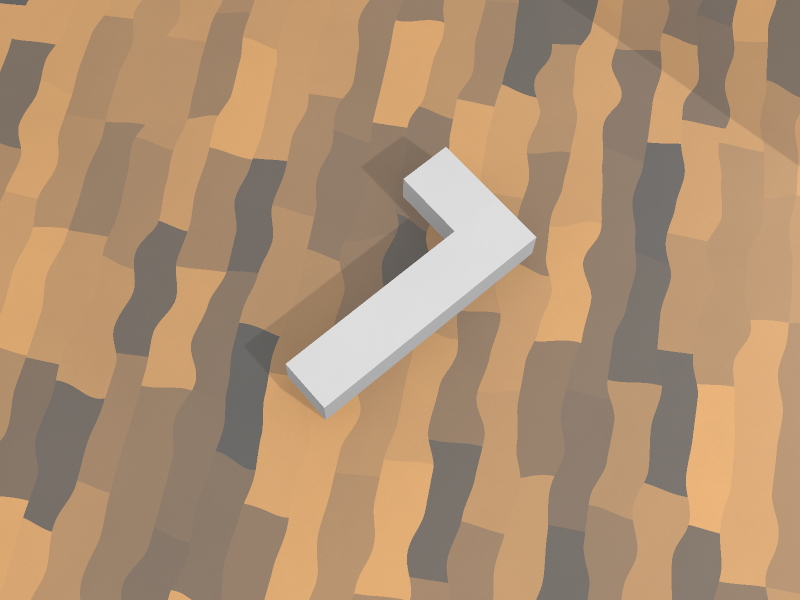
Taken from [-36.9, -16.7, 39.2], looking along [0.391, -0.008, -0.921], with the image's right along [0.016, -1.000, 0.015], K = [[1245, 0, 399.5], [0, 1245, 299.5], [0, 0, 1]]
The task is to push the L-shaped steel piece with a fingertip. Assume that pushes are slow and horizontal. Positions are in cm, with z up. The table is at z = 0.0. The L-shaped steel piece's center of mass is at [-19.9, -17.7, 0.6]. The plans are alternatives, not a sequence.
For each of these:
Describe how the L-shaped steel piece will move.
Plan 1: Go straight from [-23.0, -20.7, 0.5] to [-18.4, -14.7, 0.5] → It slides, and turns clockwise by about 30° (seen from above).
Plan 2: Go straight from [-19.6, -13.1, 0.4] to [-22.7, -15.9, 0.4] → It slides, and turns counterclockwise by about 20° (seen from above).
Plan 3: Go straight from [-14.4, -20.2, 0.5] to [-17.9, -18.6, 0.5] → It slides along with almost no turn.
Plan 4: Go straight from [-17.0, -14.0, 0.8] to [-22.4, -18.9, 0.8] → It slides, and turns counterclockwise by about 30° (seen from above).
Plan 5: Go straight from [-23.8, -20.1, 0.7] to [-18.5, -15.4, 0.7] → It slides, and turns clockwise by about 40° (seen from above).
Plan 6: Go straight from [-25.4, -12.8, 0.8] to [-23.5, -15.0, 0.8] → It slides along with almost no turn.
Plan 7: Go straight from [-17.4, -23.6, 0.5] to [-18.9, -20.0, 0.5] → It slides along with almost no turn.
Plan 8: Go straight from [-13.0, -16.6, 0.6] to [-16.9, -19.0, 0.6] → It slides, and turns clockwise by about 20° (seen from above).
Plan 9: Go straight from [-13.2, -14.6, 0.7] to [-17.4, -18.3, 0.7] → It slides, and turns clockwise by about 15° (seen from above).
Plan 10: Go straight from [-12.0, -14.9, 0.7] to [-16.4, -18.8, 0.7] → It slides, and turns clockwise by about 15° (seen from above).
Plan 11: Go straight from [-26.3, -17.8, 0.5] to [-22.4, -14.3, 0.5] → It slides, and turns clockwise by about 20° (seen from above).
